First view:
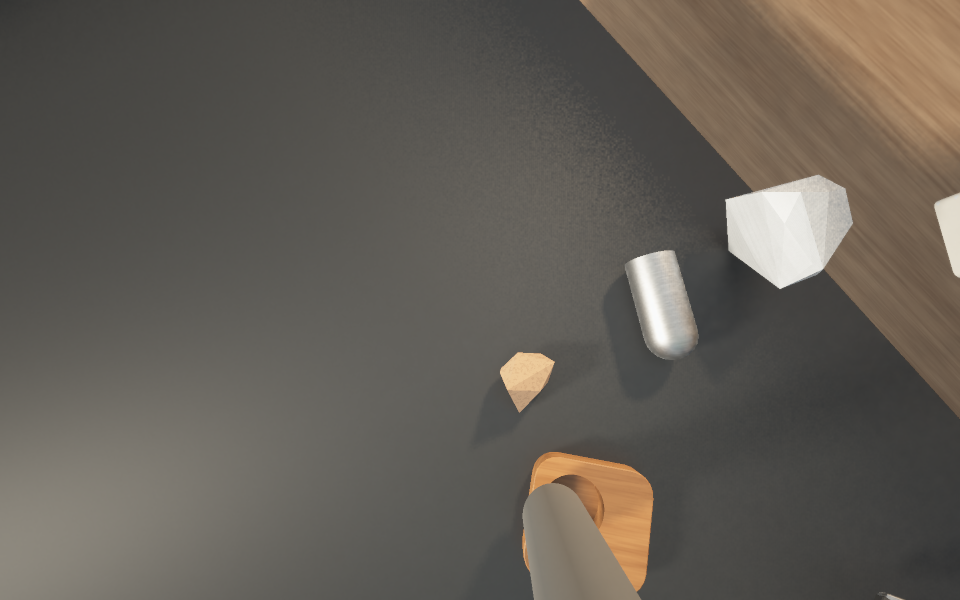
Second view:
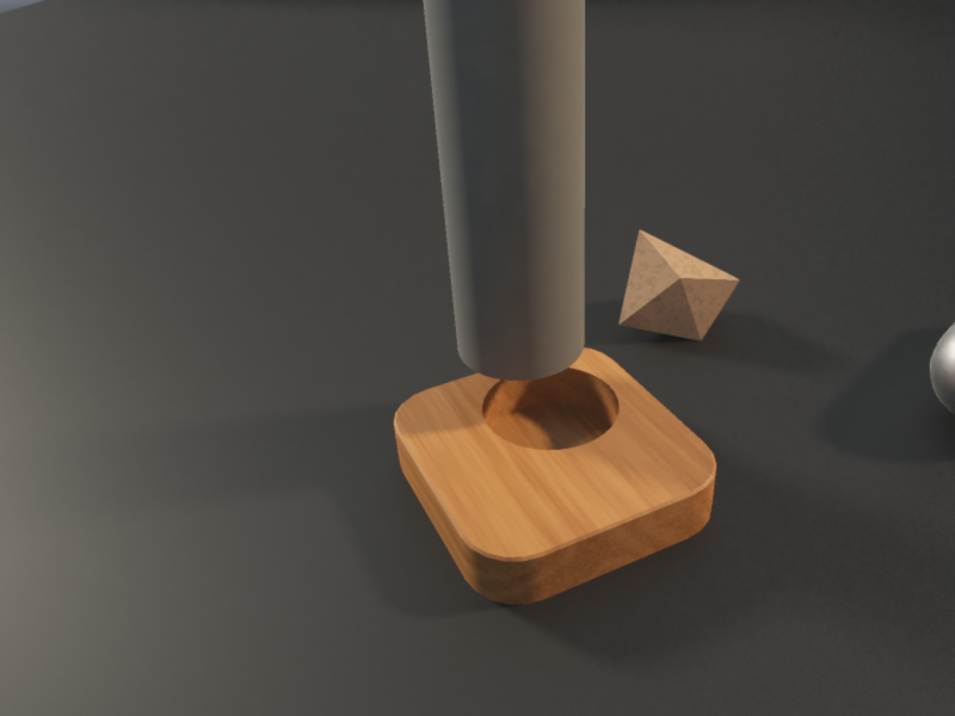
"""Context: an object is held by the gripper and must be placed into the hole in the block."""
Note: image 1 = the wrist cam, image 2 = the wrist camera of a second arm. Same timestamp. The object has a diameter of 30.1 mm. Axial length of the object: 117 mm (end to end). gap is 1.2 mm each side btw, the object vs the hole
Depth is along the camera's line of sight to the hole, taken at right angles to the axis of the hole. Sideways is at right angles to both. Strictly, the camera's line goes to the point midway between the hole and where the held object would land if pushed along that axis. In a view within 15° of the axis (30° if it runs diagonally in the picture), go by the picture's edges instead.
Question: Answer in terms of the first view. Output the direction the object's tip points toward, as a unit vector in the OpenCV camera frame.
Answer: [0.02, 0.18, 0.98]

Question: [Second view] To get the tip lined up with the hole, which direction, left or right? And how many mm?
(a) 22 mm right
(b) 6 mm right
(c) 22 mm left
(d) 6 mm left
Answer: b

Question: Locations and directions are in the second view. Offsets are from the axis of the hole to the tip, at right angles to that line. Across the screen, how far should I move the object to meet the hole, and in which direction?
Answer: 6 mm to the right

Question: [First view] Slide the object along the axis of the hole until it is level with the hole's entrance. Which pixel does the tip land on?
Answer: (550, 507)

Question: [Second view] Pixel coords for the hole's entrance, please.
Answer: (550, 405)

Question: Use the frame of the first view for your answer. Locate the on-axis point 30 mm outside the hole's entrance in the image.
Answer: (585, 533)

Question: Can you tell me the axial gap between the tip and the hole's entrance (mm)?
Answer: 12 mm

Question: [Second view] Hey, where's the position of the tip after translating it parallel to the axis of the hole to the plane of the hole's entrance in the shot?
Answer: (522, 383)

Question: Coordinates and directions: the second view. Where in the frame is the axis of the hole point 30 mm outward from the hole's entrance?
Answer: (547, 296)

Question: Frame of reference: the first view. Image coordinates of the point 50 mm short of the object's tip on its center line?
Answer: (573, 571)

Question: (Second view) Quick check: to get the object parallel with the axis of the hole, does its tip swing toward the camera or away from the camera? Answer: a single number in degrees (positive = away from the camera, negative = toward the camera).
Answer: 0

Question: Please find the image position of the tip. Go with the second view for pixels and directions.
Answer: (520, 343)

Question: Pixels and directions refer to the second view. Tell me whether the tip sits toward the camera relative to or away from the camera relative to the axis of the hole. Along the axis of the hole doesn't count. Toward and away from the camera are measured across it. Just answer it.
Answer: Away

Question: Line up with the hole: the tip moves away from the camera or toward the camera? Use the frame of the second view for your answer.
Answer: Toward

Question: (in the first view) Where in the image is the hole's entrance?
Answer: (572, 508)

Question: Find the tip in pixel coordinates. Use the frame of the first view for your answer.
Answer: (553, 516)

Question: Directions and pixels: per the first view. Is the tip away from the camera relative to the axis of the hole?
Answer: No

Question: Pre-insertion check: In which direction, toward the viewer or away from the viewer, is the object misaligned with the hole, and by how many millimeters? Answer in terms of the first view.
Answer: Toward the viewer, 5 mm
